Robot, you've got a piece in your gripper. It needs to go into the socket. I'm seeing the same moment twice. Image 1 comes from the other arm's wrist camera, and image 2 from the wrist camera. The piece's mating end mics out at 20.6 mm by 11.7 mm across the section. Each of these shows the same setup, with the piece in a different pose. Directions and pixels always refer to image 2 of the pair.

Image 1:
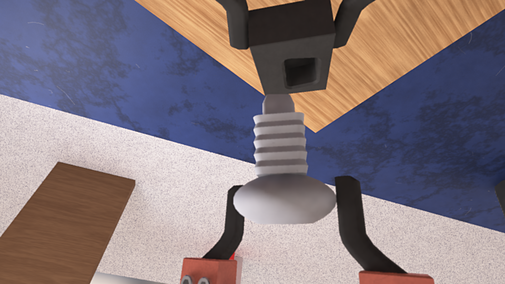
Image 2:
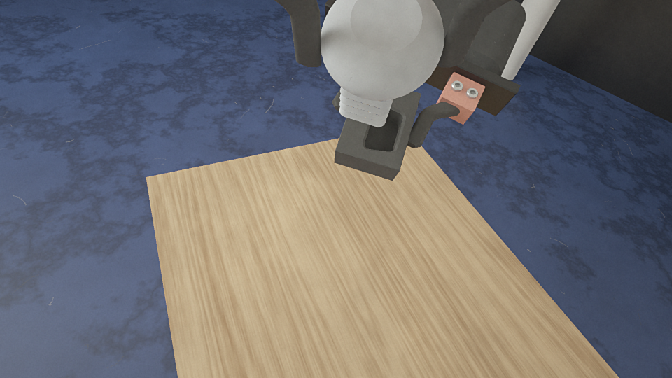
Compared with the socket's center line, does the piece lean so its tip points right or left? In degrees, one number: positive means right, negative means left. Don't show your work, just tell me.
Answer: 1
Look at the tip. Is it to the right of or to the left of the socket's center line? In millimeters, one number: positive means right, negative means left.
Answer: -10.0
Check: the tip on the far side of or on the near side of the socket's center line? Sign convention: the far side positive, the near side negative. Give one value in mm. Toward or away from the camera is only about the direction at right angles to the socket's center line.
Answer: 2.0
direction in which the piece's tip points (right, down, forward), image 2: [-0.01, 0.26, 0.97]

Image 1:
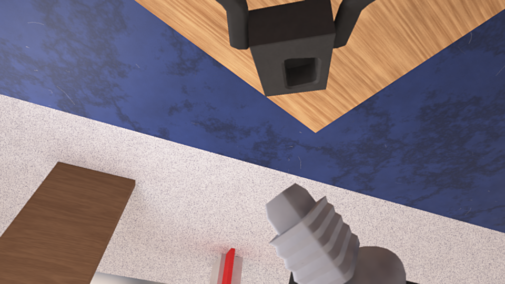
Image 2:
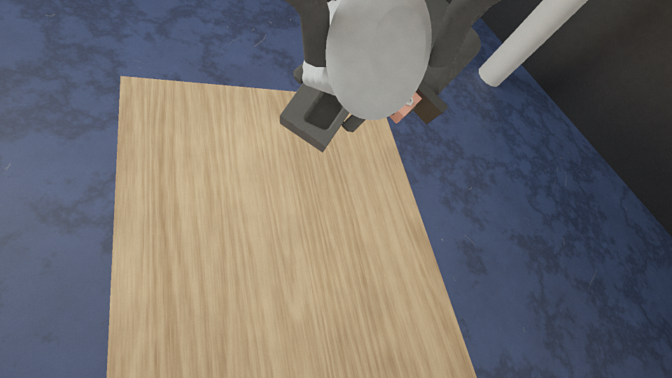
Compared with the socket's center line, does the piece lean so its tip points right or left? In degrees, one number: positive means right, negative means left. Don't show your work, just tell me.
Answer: -30
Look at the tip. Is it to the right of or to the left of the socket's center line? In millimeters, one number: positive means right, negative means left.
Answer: -10.9
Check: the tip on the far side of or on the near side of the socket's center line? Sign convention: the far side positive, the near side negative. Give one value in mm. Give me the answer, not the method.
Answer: 4.2
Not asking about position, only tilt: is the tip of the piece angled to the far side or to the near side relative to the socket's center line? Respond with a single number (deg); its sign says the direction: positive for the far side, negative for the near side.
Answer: 16
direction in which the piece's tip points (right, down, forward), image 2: [-0.53, -0.31, 0.79]

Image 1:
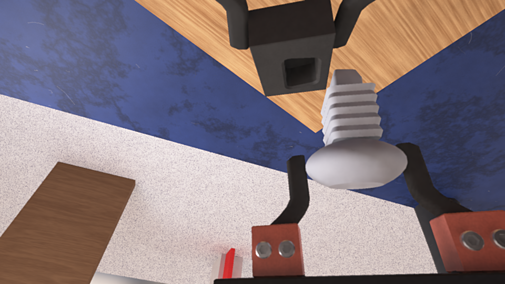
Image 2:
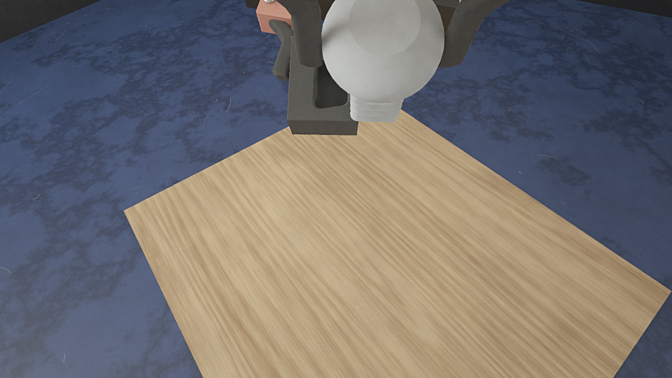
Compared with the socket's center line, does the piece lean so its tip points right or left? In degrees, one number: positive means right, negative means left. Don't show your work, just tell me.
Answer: 2
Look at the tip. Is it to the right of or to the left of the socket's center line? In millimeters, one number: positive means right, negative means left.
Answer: 17.7
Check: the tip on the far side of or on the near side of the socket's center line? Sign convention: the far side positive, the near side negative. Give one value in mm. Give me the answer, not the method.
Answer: -6.7
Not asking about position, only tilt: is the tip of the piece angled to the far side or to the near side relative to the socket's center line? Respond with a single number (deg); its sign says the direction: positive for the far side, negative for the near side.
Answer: 0
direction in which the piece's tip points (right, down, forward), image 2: [0.05, 0.22, 0.98]
